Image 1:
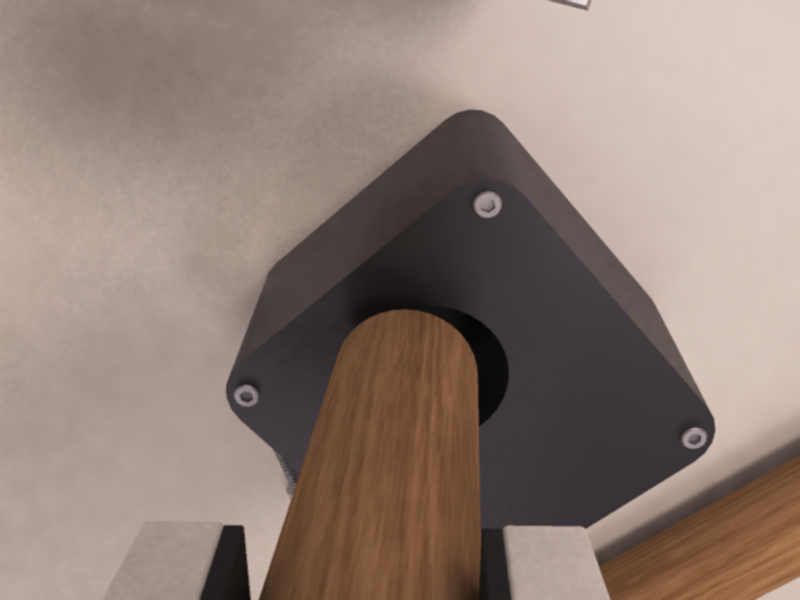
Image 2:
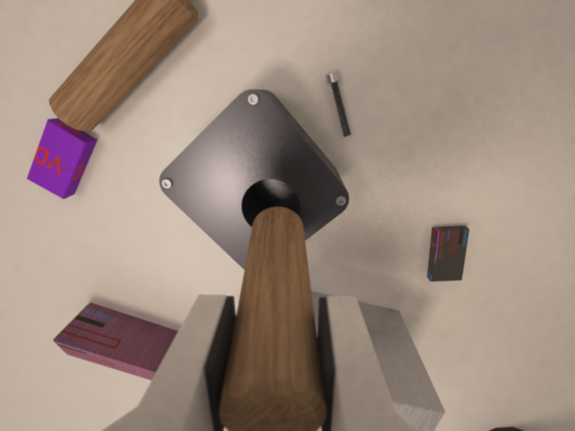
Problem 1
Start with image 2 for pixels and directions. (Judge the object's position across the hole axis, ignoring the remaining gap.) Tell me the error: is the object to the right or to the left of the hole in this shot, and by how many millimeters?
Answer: To the right, 5 millimeters
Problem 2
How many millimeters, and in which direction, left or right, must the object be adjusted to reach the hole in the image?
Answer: 5 mm, left
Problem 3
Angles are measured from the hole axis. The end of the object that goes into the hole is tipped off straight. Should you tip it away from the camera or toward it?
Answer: away
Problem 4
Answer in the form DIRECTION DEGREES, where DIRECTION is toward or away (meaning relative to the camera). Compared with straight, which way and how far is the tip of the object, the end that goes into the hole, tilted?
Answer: toward 4
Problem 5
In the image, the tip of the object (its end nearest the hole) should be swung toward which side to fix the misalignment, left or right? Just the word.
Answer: right
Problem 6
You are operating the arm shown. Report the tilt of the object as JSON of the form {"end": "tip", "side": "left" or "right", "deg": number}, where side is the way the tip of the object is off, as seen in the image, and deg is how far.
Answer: {"end": "tip", "side": "left", "deg": 4}
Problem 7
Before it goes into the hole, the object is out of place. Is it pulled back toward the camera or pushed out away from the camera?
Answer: Pushed out
